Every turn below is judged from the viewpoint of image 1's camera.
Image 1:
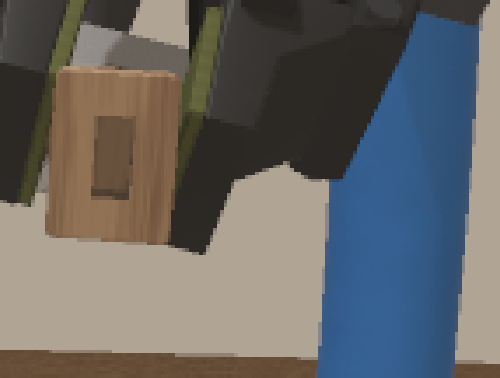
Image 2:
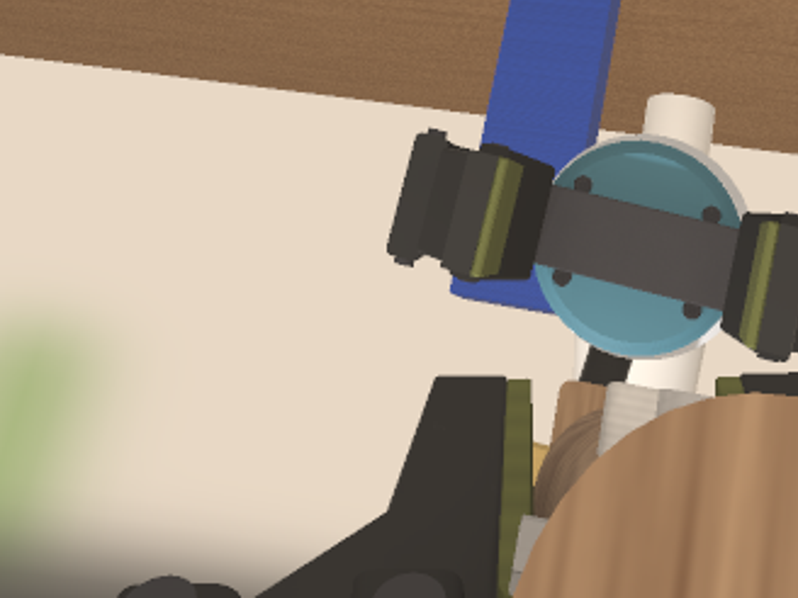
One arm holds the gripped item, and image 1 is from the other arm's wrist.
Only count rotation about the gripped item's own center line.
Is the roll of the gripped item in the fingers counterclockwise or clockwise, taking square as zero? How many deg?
Counterclockwise, 11 degrees
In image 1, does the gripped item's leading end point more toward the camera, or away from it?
Toward
